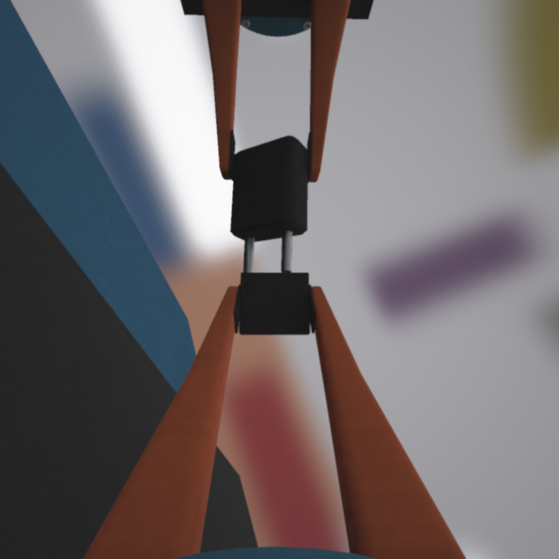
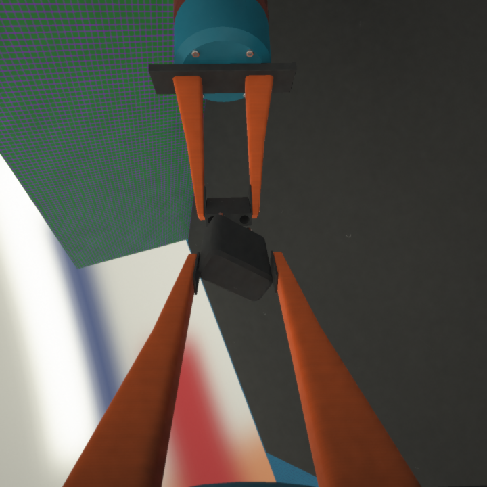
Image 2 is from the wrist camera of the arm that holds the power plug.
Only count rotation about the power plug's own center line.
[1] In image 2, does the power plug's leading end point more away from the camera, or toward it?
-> away

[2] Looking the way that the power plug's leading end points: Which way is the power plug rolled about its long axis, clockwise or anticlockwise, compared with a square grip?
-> clockwise

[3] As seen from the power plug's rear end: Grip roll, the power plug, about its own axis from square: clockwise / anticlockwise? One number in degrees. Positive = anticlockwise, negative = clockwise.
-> -31
